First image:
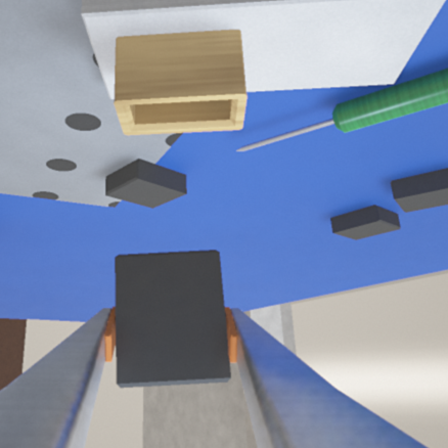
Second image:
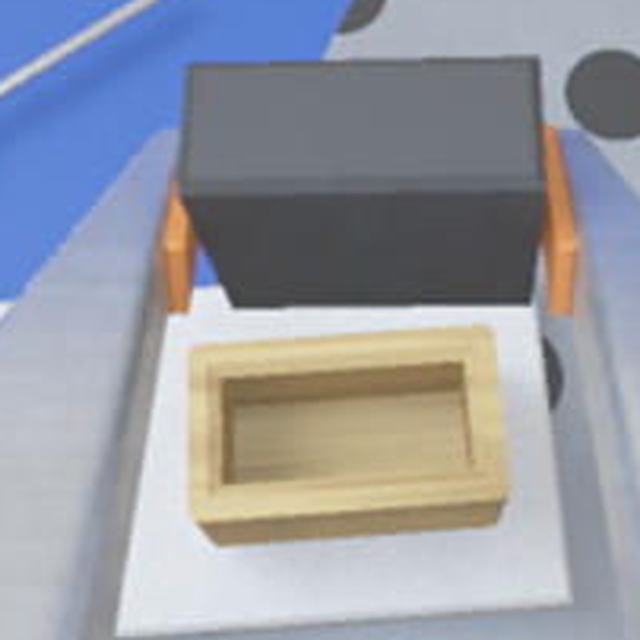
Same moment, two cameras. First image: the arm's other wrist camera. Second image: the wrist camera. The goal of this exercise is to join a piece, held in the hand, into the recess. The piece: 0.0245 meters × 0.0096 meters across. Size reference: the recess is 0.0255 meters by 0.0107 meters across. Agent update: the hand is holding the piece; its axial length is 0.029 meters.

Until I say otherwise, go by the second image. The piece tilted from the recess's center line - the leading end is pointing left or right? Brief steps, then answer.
Leading end at (381, 253)
20 mm back along its center line: (368, 168)
If it were straight, that would be at (378, 168)
The difference has a component of 9.8 px left
At about 13.89 px/mm, that's 9.8 / 13.89 = 0.7 mm
Its back end leans asin(0.7 / 20) = 2° that way, so its leading end points right
Final answer: Right
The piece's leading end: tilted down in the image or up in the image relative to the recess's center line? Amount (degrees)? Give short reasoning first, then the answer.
Leading end at (381, 253)
20 mm back along its center line: (368, 168)
If it were straight, that would be at (378, 168)
The difference has a component of 0.0 px up in the image
At about 13.17 px/mm, that's 0.0 / 13.17 = 0.0 mm
Its back end leans asin(0.0 / 20) = 0° that way
Final answer: 0 degrees
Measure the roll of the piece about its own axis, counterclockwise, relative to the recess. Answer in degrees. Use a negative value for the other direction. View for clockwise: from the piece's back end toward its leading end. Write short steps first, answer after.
Across its leading end, its midline runs from (246, 255) to (518, 252)
Matched to the recess, that would run from (246, 265) to (518, 242)
So it's rolled about 4° clockwise
Final answer: -4
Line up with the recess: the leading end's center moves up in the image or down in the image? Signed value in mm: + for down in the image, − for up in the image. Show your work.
Leading end at (381, 253), recess at (345, 419)
Gap along the axis ≈ 35.1 mm
Pushed straight in, it lands at (386, 357)
Its miss has a component of 61.1 px up in the image
Scale that way ≈ 9.93 px/mm
Offset = 61.1 / 9.93 = 6.2 mm
Final answer: 6.2
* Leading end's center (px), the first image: (167, 256)
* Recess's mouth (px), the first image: (181, 116)
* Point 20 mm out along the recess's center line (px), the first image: (183, 188)
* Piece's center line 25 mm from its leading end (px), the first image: (172, 365)
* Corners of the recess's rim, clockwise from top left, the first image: (128, 107), (232, 102), (230, 124), (134, 128)
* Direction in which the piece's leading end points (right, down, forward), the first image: [-0.05, -0.93, 0.36]
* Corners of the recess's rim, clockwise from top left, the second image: (219, 375), (465, 357), (475, 464), (220, 483)
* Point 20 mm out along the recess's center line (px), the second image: (337, 372)
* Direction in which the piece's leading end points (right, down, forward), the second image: [0.05, 0.50, 0.87]
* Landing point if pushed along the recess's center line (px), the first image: (165, 128)
